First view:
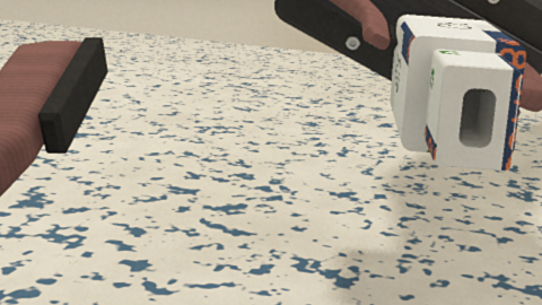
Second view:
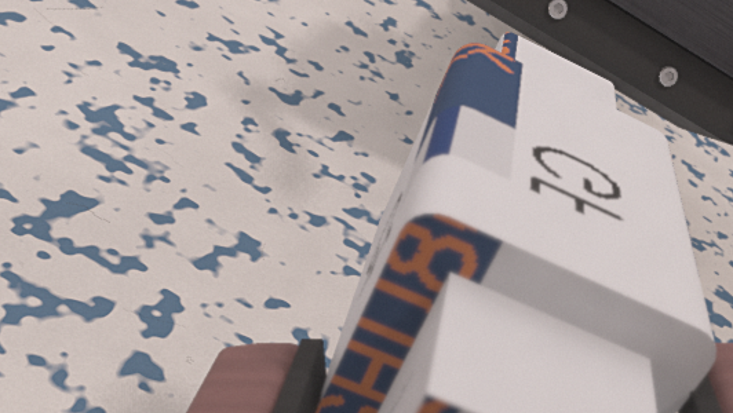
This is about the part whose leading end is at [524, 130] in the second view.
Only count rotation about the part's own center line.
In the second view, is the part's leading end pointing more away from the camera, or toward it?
away
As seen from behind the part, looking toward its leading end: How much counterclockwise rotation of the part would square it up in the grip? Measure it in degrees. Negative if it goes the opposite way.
25
